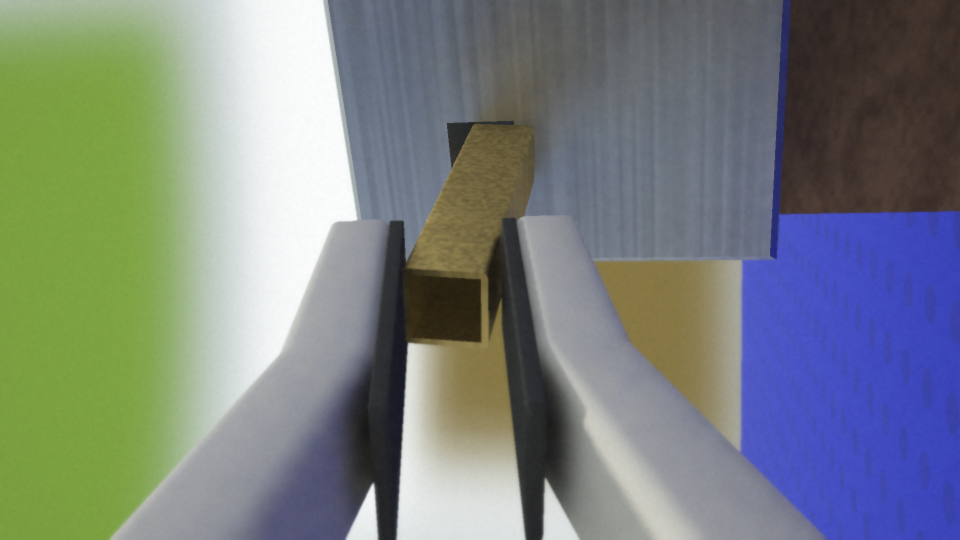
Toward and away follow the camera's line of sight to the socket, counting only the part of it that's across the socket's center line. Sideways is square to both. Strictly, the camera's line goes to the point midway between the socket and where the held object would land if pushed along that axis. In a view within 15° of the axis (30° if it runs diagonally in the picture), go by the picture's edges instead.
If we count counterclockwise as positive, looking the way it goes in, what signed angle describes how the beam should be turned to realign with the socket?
4°
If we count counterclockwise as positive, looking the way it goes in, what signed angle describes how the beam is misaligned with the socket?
-4°
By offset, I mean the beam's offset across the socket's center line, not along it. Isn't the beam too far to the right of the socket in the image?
Yes
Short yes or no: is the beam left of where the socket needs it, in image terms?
No
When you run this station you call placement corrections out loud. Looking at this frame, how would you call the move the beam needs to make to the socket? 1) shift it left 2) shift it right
1
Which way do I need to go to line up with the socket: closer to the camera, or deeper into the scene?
Deeper into the scene.
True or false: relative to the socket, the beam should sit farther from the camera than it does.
True
